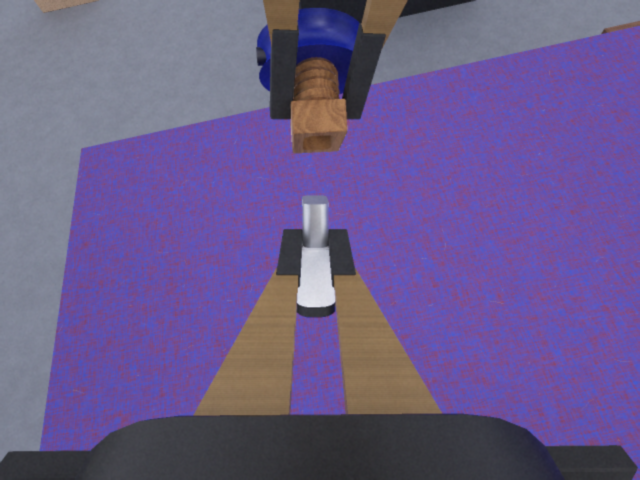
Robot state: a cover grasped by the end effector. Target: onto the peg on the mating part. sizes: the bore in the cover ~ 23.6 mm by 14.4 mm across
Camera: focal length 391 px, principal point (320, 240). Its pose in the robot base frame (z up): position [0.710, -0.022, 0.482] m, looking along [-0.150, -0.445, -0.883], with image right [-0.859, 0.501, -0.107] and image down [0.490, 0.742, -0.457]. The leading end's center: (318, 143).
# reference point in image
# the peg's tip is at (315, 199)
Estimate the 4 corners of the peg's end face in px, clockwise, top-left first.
(302, 195), (326, 195), (329, 204), (302, 204)

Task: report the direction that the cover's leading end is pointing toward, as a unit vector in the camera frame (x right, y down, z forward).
[0.07, 1.00, -0.04]

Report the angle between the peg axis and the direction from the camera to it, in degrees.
78.2 degrees

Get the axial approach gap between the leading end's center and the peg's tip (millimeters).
27 mm

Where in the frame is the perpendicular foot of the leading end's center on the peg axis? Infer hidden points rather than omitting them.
(314, 143)

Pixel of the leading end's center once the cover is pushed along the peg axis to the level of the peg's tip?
(318, 199)

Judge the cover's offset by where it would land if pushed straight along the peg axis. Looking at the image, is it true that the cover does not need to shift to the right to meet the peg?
Yes

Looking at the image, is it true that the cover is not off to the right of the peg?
No

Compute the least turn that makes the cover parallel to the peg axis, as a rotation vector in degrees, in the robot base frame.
[-18, 7, -5]

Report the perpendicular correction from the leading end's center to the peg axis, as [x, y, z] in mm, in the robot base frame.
[1.2, -0.9, 0.0]

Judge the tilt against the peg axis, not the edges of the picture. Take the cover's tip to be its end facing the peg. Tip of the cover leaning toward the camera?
Yes

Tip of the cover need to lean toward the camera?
No

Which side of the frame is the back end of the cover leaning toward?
Left

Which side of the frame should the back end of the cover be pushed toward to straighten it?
Right

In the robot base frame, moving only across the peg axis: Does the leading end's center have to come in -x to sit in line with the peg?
No

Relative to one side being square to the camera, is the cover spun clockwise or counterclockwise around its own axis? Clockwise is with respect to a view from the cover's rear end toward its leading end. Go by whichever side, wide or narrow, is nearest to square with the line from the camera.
Counterclockwise

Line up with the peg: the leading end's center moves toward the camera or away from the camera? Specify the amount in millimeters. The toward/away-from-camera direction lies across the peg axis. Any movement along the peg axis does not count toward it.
Can't tell exactly from this view: somewhere between 3 mm toward and 8 mm away. A closer look or another angle would help.
